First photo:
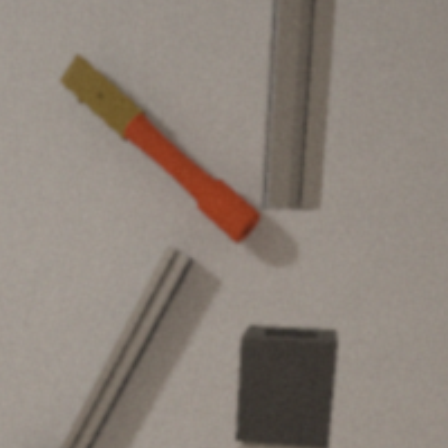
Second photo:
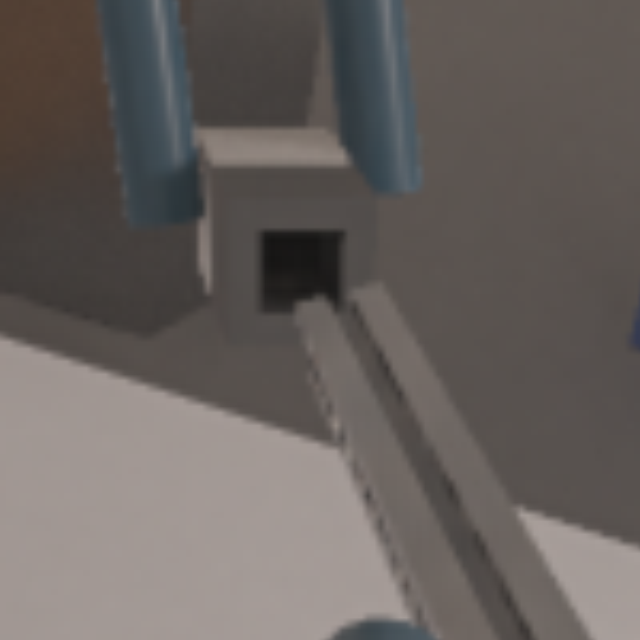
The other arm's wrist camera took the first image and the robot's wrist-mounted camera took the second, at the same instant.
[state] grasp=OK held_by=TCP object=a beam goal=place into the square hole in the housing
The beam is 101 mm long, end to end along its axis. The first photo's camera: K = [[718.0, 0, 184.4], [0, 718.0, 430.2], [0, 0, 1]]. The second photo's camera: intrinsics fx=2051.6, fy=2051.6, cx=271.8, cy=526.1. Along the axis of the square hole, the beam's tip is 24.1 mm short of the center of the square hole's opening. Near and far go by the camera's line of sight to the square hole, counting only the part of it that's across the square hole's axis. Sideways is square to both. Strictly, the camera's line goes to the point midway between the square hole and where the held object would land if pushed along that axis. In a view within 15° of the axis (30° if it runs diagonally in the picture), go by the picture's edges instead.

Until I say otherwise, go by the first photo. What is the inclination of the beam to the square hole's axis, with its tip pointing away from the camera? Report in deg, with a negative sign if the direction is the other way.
-2

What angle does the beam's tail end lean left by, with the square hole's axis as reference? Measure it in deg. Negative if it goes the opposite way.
0

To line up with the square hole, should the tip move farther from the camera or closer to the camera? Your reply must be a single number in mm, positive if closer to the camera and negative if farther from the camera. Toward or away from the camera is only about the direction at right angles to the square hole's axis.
+1.1

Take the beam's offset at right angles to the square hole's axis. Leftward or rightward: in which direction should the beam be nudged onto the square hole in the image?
Rightward

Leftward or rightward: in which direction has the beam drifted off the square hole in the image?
Leftward

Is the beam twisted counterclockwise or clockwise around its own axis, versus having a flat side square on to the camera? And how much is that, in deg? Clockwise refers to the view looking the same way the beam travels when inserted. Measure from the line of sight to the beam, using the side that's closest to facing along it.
counterclockwise, 11°

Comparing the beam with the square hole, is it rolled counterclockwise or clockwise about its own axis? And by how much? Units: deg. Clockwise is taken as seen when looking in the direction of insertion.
counterclockwise, 13°

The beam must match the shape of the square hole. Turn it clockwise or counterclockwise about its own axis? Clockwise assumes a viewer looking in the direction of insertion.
clockwise
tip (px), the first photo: (289, 209)
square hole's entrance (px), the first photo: (290, 333)
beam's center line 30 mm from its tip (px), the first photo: (300, 39)
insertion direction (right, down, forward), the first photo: [-0.03, 0.96, 0.28]
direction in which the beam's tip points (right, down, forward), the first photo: [-0.03, 0.97, 0.26]
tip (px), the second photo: (346, 334)
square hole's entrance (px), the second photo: (301, 271)
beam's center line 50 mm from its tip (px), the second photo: (430, 502)
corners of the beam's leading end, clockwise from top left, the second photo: (294, 303), (380, 282), (397, 364), (312, 385)
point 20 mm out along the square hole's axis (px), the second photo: (323, 315)
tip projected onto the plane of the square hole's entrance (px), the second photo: (317, 279)
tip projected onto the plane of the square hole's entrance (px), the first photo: (281, 332)

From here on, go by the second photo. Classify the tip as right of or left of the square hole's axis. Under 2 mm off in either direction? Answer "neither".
neither

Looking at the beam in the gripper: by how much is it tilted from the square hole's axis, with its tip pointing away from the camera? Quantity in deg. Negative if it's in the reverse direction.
-1
